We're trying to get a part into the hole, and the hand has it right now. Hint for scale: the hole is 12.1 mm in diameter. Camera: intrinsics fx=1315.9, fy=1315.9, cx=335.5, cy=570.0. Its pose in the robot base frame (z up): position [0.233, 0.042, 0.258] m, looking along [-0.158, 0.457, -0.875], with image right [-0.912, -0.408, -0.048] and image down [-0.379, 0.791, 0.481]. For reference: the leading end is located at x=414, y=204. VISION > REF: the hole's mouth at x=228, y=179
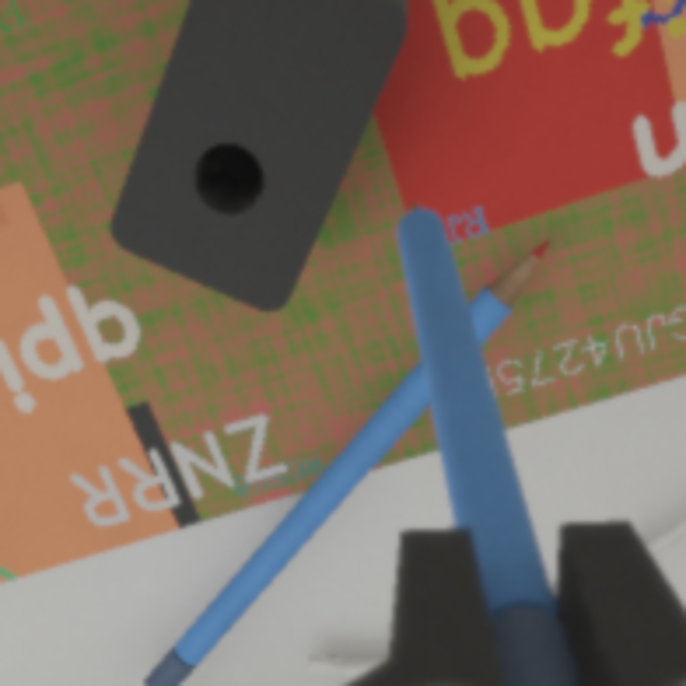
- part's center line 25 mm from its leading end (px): x=426, y=255
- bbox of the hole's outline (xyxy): [193, 142, 264, 214]
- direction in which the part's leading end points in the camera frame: [-0.02, -0.53, 0.85]
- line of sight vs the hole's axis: 14°

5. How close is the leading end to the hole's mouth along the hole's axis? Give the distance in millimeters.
Can't tell exactly when looking along the axis: roughly 0 to 18 mm. A look from the side would settle it.
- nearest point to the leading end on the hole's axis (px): x=220, y=195
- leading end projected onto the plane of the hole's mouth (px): x=414, y=188

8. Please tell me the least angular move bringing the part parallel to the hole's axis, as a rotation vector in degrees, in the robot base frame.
[1, 5, 0]

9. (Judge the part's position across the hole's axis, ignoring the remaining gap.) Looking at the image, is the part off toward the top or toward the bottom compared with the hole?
It's off toward the bottom of the image.

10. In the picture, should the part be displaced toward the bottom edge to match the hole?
No

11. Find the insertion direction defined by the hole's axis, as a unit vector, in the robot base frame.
[0.00, 0.00, -1.00]

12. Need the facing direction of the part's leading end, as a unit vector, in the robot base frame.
[0.09, -0.03, -1.00]

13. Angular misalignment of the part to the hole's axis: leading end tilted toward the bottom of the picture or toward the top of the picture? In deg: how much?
3° up

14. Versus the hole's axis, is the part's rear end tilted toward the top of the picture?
no

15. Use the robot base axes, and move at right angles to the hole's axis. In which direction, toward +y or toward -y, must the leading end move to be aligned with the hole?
+y
